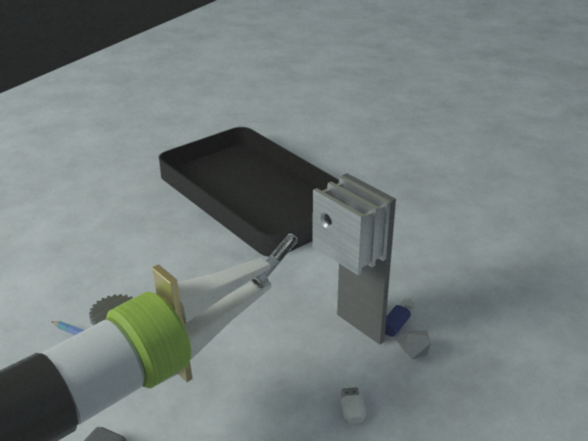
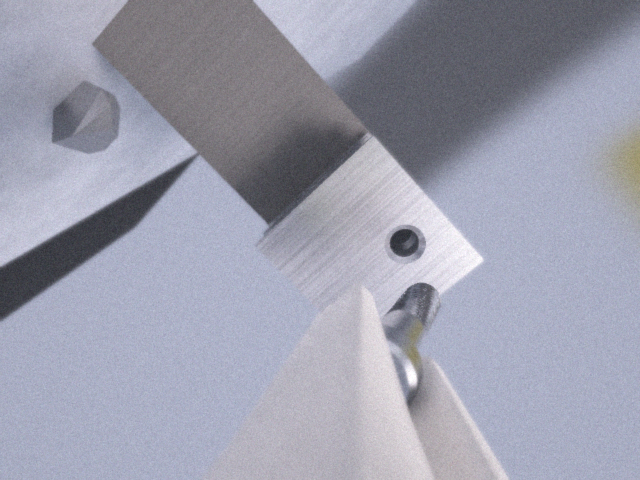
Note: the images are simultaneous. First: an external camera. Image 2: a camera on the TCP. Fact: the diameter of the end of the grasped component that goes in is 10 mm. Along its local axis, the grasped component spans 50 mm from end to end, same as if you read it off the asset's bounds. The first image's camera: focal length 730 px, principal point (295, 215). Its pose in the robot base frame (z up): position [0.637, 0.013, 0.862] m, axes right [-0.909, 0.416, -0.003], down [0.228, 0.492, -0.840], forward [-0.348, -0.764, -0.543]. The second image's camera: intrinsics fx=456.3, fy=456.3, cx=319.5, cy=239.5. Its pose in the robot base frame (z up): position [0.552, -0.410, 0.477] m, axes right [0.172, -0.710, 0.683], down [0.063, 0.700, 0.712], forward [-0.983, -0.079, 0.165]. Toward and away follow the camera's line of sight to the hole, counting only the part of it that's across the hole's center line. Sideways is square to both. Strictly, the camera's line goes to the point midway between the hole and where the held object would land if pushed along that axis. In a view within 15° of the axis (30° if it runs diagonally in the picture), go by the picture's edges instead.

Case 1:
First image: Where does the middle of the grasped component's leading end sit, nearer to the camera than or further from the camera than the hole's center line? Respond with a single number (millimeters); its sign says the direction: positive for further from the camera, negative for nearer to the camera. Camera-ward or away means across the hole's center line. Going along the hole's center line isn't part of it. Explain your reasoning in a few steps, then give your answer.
The first image: tip at (293, 237), hole at (326, 220)
The second image: tip at (422, 299), hole at (405, 244)
Let g be the gap along the axis, d the offset away from the first image's camera, and s the offset downward in the first image
s ≈ 0.4 mm
In the first image it looks 30.0 mm out along the axis: 0.81 g + 0.58 d = 30.0
In the second image it looks 15.2 mm out along the axis: 0.3 g - 0.8 d - 0.52 s = 15.2
Solving: g = 40.1 mm, d = -4.2 mm
=> -4.2
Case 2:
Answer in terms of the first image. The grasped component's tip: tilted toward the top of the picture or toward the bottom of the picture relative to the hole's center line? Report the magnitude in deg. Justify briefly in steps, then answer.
Tip at (293, 237)
50 mm back along its center line: (255, 281)
If it were straight, that would be at (244, 262)
The difference has a component of 22.8 px toward the bottom of the picture
At about 1.3 px/mm, that's 22.8 / 1.3 = 17.5 mm
Its rear end leans asin(17.5 / 50) = 20° that way, so its tip points toward the top of the picture
=> Up, 20°
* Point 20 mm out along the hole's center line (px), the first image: (308, 229)
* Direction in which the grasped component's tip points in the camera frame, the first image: [0.58, -0.67, 0.47]
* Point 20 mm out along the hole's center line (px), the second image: (414, 262)
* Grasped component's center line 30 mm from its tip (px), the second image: (396, 338)
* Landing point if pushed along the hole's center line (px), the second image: (402, 255)
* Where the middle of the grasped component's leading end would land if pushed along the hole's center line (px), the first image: (328, 219)
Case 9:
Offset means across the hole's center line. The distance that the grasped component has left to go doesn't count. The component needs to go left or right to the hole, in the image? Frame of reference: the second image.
Right
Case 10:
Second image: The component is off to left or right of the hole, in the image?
Left
